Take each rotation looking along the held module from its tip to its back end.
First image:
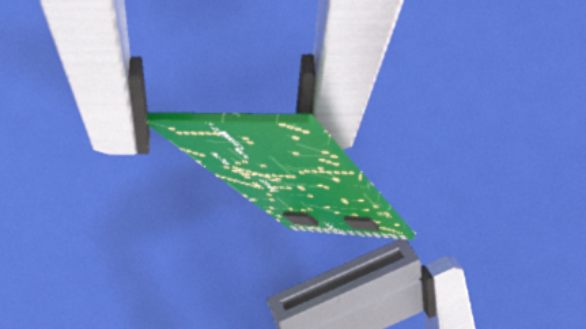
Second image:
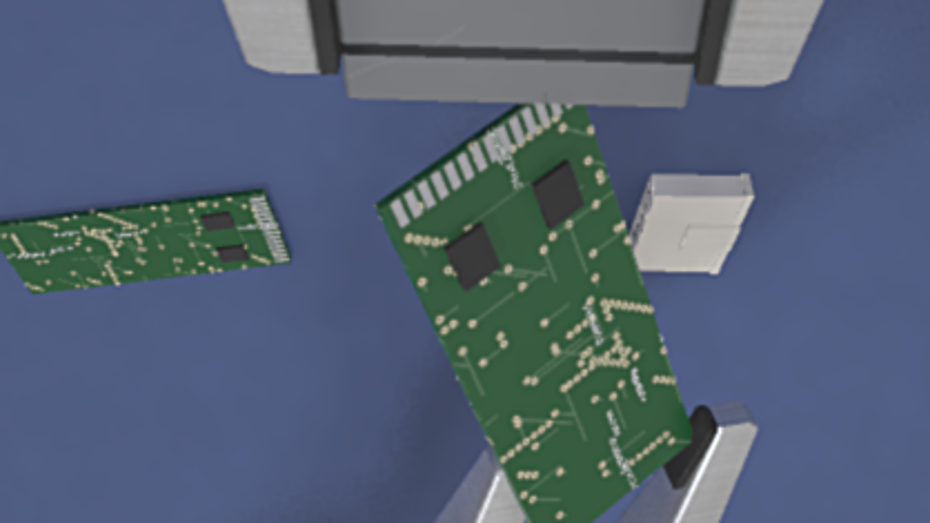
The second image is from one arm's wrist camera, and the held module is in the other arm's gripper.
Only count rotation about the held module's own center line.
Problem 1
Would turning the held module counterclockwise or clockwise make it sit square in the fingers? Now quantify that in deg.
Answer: Clockwise, 12 deg
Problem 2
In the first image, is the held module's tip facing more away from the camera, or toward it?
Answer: Away
